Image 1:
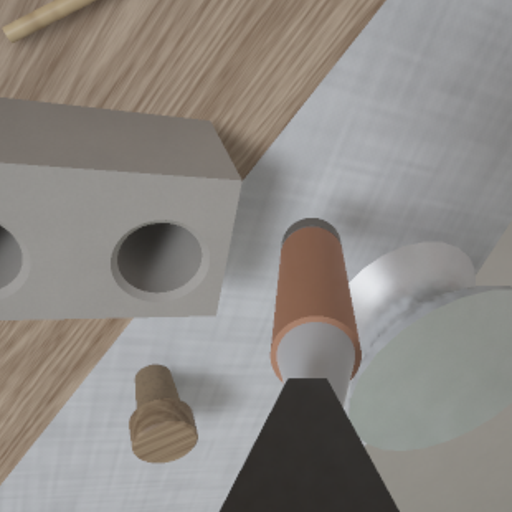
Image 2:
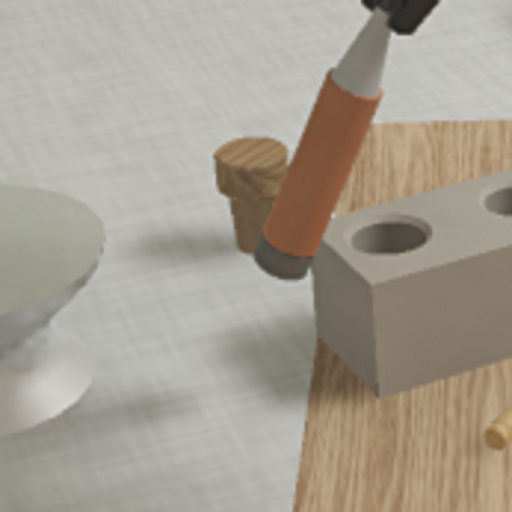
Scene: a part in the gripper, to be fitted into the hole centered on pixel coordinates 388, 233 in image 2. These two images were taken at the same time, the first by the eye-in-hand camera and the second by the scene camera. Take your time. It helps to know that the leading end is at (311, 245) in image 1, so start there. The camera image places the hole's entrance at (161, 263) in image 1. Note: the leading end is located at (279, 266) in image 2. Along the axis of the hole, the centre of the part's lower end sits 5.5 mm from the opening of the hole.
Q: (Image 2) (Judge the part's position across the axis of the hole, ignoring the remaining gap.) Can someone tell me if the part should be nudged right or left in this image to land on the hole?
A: It should be nudged right.
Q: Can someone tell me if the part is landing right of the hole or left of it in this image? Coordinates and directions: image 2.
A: It's landing left of it.
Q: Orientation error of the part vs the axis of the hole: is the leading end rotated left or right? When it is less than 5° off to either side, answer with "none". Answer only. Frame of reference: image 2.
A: left
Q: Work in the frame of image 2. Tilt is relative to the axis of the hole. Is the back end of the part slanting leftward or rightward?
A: It slants rightward.
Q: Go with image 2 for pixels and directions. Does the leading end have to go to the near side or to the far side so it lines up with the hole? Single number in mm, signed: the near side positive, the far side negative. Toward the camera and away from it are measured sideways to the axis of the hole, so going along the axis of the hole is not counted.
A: -26.6
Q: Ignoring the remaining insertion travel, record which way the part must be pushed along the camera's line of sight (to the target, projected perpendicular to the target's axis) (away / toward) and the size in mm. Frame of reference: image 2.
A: Away, 26.6 mm
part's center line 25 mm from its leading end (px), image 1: (312, 277)
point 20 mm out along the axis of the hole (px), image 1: (172, 306)
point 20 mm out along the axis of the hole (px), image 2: (384, 177)
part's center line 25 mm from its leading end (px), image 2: (307, 198)
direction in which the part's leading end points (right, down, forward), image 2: [-0.37, 0.79, 0.49]
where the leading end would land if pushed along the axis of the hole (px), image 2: (280, 282)
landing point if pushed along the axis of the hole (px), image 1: (305, 235)
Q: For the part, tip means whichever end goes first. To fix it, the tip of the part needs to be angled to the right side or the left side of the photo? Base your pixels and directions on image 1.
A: It needs to be angled to the left side.
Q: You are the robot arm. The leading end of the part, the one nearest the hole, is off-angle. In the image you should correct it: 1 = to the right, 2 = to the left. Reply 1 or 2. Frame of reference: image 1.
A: 2
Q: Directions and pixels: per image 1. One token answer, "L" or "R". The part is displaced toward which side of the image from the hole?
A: R
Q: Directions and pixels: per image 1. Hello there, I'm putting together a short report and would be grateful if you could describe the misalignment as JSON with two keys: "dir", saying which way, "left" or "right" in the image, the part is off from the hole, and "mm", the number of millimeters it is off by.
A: {"dir": "right", "mm": 42.3}
